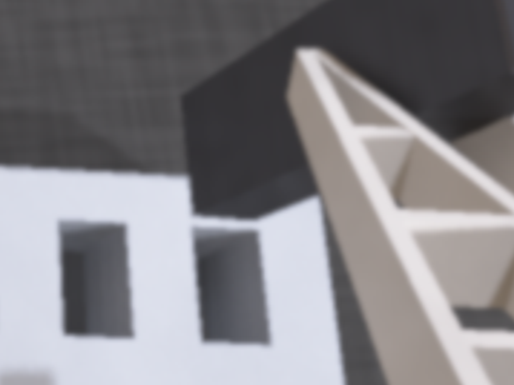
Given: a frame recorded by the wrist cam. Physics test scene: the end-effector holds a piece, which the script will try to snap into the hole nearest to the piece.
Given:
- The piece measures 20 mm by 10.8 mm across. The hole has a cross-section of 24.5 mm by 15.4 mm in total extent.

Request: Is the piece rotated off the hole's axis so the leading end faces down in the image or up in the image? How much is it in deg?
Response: 0 degrees
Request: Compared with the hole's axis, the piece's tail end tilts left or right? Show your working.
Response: Leading end at (214, 158)
50 mm back along its center line: (408, 57)
If it were straight, that would be at (363, 56)
The difference has a component of 46.1 px right
At about 7.71 px/mm, that's 46.1 / 7.71 = 6.0 mm
Its tail end leans asin(6.0 / 50) = 7° that way, so its leading end points left
=> right
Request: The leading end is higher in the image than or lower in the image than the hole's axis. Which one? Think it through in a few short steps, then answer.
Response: Leading end at (214, 158), hole at (95, 278)
Gap along the axis ≈ 70.5 mm
Pushed straight in, it lands at (93, 241)
Its miss has a component of 36.5 px up in the image
Scale that way ≈ 4.74 px/mm
Offset = 36.5 / 4.74 = 7.7 mm
=> higher
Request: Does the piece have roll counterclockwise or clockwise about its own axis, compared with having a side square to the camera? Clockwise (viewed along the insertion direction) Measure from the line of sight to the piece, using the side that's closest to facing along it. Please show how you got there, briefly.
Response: Across its leading end, its midline runs from (209, 103) to (220, 216)
Square to the camera, that would run from (184, 107) to (246, 211)
So it's rolled about 29° clockwise
=> clockwise
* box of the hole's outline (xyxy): [57, 219, 134, 339]
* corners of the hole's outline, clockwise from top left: (57, 219), (126, 222), (134, 339), (62, 336)
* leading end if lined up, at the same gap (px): (219, 206)
